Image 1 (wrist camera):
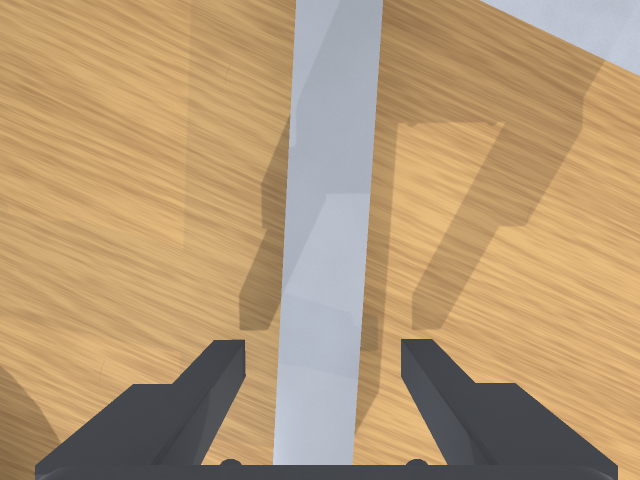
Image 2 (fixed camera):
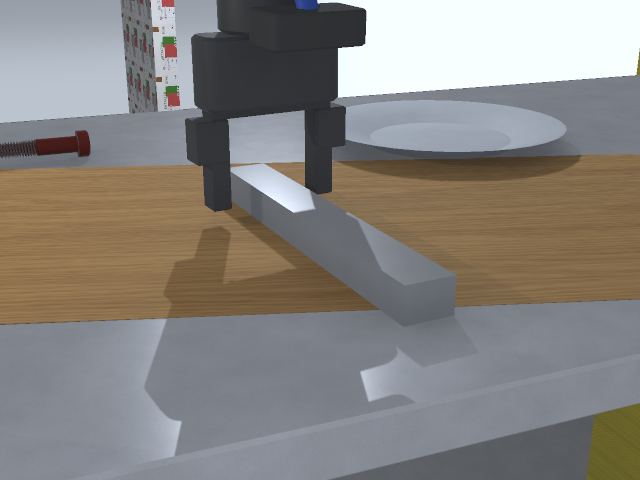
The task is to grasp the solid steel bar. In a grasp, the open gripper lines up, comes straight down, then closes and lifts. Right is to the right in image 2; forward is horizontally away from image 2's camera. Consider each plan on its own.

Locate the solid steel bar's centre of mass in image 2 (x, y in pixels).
(319, 228)

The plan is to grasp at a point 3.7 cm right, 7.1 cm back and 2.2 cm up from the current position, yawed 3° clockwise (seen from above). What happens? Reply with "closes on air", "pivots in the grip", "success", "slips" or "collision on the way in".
closes on air

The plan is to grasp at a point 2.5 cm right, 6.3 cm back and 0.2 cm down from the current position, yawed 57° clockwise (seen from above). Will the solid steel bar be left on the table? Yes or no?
Yes

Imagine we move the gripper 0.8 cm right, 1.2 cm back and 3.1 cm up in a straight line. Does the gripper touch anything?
No.

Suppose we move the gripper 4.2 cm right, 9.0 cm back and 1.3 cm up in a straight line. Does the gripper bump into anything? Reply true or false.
false
